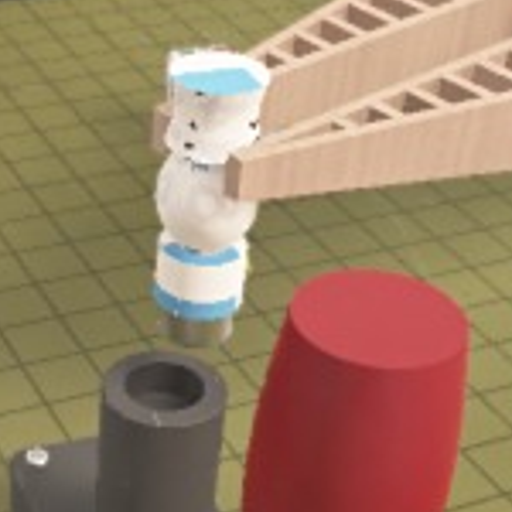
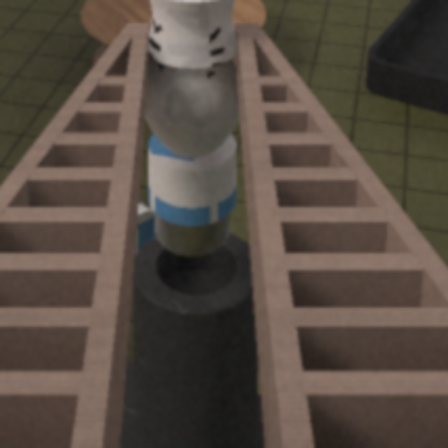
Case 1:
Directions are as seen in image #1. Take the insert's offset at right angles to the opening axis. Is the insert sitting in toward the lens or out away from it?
out
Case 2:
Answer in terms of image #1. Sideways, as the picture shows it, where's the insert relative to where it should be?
Too far right
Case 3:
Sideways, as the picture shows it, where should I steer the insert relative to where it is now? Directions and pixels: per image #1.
Further left
